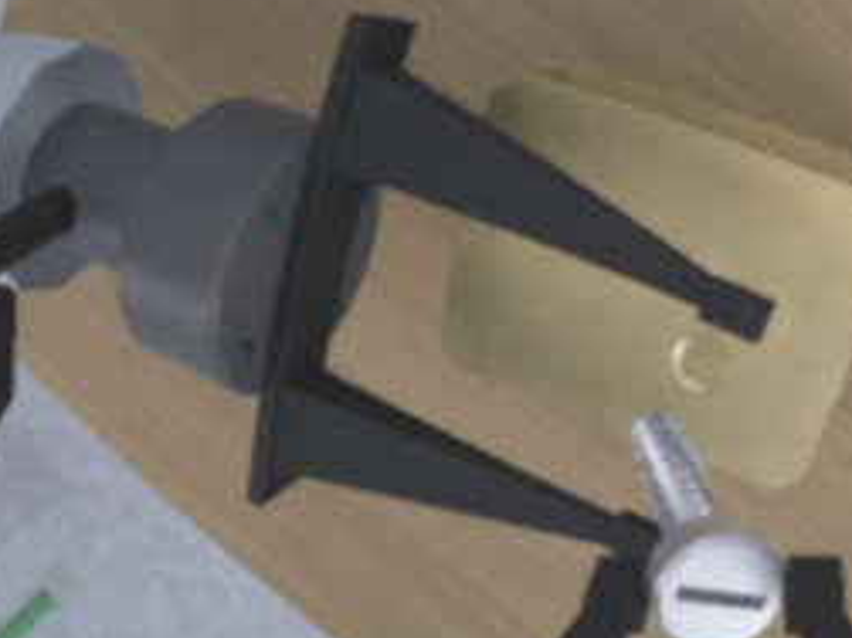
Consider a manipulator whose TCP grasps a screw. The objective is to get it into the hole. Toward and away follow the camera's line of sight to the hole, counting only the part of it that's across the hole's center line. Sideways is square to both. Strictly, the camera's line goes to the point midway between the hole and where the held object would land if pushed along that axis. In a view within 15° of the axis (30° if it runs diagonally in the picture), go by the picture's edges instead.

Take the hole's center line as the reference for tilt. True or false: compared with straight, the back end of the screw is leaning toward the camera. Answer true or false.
true
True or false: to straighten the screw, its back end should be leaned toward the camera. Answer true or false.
false
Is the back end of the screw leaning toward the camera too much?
Yes
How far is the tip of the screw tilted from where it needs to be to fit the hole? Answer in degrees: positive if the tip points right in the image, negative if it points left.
-21°
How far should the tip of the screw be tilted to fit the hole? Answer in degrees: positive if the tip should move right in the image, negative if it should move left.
+21°
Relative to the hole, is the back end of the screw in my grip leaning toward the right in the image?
Yes
